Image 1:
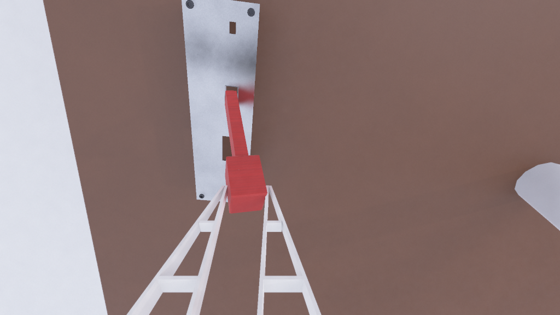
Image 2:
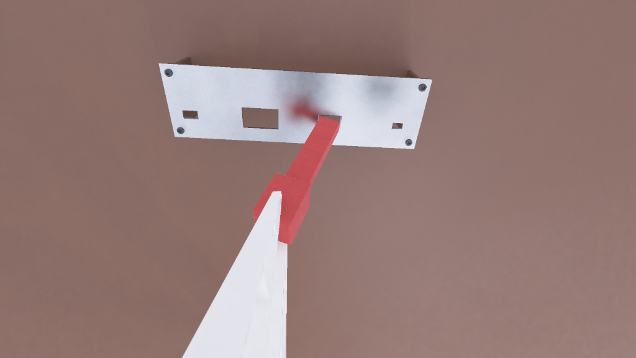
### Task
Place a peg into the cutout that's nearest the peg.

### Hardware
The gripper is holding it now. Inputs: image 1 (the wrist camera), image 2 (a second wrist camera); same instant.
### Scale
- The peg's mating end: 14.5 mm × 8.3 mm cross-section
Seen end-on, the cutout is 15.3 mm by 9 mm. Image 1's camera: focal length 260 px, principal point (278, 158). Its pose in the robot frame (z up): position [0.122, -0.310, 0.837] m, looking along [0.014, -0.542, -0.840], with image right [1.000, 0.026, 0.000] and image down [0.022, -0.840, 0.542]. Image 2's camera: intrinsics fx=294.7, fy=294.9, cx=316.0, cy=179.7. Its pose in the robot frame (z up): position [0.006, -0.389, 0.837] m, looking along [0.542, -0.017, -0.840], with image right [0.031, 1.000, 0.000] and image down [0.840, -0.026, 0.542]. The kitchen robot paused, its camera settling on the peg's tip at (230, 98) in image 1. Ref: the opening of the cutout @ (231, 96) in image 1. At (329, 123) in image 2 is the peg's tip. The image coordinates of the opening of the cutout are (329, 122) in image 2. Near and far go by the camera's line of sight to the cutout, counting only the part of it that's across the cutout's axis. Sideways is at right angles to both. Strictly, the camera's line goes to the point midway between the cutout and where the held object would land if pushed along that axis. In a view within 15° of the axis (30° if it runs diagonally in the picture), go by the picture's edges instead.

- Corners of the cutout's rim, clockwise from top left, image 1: (225, 86), (237, 87), (236, 106), (225, 104)
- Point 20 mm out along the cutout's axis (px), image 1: (227, 105)
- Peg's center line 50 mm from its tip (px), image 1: (238, 146)
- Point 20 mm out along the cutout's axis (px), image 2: (330, 133)
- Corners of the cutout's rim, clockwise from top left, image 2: (319, 115), (340, 116), (339, 128), (318, 127)
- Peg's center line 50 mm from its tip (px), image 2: (303, 170)
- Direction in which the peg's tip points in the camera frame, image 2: [0.34, -0.69, 0.64]
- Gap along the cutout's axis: 3.8 mm
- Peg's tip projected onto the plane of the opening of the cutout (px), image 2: (329, 121)
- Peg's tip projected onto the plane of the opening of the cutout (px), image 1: (231, 96)
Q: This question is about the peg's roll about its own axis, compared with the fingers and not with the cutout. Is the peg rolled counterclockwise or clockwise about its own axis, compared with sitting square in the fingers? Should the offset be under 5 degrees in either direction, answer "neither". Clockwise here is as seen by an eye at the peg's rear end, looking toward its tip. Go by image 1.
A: Clockwise
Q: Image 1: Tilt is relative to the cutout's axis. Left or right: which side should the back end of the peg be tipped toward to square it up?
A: Left
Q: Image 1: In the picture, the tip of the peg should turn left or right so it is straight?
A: right
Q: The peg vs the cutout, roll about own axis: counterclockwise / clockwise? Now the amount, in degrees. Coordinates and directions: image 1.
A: Clockwise, 3 degrees
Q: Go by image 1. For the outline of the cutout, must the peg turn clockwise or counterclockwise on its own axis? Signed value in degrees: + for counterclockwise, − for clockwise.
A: 3
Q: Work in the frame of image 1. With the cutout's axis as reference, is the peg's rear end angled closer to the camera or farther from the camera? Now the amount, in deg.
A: Farther, 13 degrees
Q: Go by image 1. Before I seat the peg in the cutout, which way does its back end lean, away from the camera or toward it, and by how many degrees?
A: Away from the camera, by 13 degrees.
